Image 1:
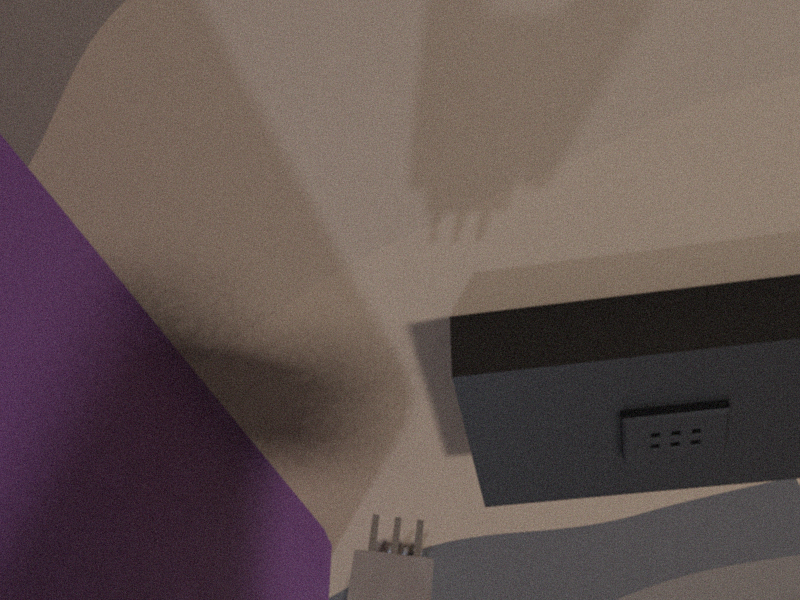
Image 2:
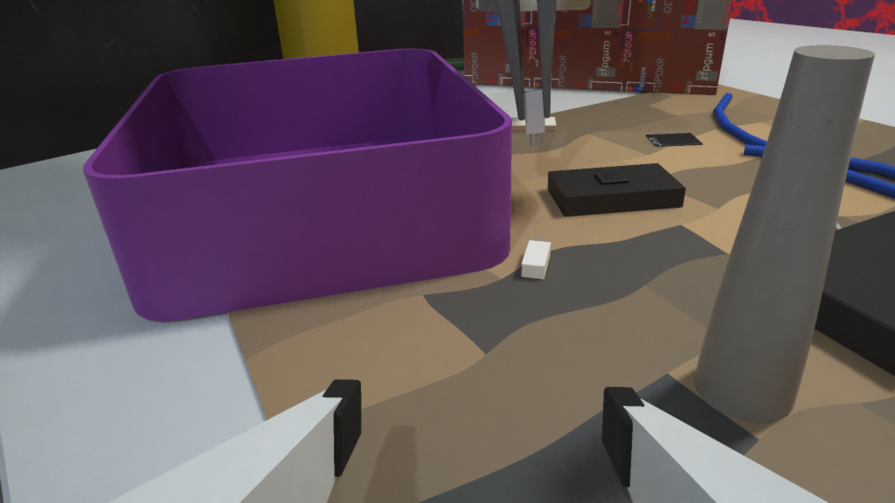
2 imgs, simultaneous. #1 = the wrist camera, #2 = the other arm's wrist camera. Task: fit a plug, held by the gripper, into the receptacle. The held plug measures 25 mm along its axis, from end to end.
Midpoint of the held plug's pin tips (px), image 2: (536, 145)

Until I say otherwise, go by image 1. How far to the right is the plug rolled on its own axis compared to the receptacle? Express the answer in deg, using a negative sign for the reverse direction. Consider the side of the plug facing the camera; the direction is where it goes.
14.8

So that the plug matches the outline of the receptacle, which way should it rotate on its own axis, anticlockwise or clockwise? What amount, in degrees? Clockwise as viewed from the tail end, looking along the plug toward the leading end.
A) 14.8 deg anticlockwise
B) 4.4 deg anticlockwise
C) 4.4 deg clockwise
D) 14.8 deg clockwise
A

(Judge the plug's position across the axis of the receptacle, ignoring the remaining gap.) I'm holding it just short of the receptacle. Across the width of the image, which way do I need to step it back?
To the right.

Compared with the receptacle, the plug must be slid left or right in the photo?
Right
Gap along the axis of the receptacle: 14.4 mm
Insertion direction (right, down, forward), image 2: [0.04, 0.87, 0.49]

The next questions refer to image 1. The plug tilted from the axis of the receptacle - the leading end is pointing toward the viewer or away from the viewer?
Away

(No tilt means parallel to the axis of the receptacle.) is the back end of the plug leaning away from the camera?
no
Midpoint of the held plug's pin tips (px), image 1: (397, 525)

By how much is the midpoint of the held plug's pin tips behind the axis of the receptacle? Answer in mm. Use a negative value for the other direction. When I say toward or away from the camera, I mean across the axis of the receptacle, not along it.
-9.4

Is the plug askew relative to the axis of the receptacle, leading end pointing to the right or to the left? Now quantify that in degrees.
3.5 deg right

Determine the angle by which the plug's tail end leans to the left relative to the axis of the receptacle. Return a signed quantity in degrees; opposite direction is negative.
3.5
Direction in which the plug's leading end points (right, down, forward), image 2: [0.11, 0.93, 0.35]
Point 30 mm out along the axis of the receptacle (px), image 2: (618, 113)

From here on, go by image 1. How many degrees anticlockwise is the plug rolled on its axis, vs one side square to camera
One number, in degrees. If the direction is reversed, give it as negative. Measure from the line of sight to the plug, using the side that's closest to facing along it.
0.0
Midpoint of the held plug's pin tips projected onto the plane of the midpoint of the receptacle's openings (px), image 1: (398, 421)
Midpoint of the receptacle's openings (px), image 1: (675, 439)
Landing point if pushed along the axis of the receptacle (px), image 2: (535, 173)
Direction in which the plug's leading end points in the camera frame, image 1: [0.09, -0.64, 0.76]
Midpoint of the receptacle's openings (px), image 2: (611, 176)
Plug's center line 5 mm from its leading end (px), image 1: (393, 562)

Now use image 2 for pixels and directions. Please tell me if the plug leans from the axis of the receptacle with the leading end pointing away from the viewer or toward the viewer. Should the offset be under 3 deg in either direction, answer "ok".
Toward
